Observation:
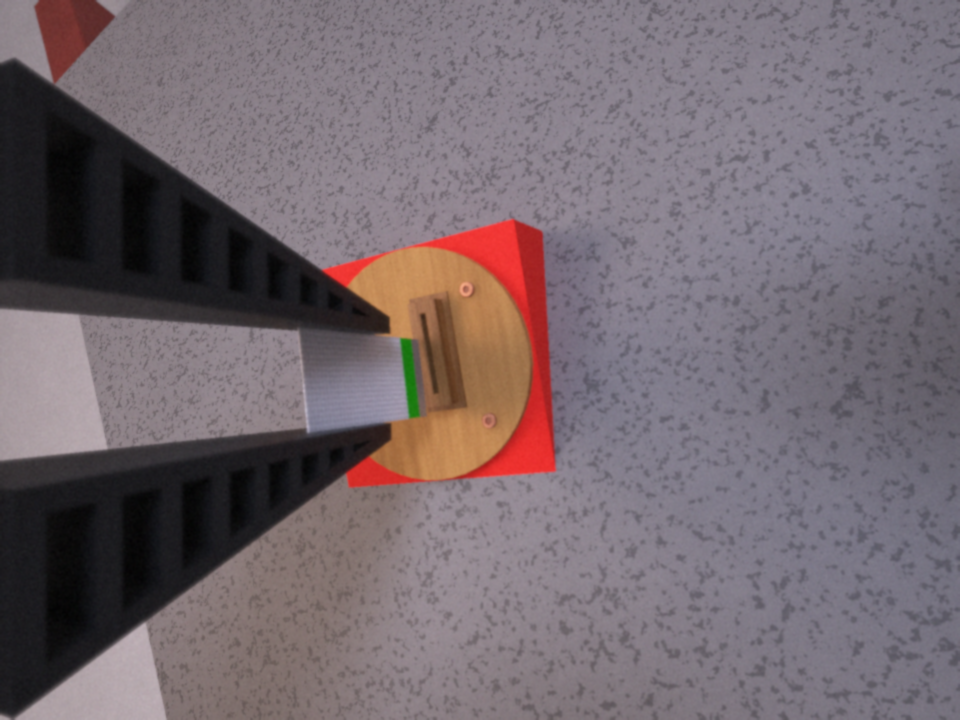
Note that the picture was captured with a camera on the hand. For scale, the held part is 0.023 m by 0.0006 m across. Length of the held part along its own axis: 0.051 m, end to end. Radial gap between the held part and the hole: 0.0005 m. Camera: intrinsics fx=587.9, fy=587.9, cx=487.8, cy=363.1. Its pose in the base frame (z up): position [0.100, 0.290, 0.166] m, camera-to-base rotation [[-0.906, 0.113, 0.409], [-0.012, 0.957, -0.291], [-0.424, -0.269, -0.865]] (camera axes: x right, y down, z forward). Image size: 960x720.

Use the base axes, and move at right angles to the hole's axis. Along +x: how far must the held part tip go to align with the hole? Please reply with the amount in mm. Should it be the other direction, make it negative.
-3
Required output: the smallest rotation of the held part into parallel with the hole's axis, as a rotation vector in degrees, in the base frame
[-5, 0, 0]
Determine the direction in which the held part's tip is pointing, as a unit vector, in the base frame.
[0.01, -0.26, -0.97]
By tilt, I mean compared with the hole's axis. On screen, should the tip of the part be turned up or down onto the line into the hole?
up
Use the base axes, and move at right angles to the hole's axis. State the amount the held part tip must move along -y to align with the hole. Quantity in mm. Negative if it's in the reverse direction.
6
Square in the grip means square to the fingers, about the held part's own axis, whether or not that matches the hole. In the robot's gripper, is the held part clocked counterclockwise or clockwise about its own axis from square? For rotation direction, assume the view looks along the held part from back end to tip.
Counterclockwise
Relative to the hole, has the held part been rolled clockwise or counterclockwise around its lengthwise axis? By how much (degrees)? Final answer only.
Clockwise, 0.5°
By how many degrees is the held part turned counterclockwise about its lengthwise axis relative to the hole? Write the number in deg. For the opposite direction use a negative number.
-0.5
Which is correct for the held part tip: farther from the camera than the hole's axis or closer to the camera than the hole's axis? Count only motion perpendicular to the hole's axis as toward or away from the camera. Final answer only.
Farther
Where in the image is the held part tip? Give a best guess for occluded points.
(421, 377)
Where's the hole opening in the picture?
(429, 353)
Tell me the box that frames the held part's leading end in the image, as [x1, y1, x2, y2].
[416, 340, 426, 415]
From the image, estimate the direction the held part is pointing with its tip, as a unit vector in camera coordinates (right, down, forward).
[0.40, 0.01, 0.91]
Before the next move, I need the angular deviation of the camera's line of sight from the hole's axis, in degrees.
29.0°
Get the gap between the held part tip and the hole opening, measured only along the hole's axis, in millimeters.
2 mm
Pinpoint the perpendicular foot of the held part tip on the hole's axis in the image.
(426, 354)
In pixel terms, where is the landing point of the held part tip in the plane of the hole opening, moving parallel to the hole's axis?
(424, 377)
